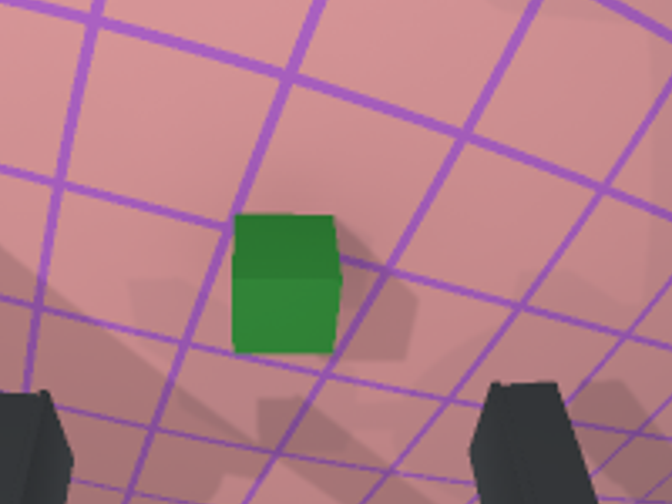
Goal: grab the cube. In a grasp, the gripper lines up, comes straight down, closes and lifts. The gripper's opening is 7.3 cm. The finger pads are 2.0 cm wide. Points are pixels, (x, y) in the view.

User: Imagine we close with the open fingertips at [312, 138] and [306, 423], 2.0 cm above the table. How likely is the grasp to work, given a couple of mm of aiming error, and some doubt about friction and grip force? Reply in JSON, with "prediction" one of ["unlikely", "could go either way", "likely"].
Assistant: {"prediction": "could go either way"}
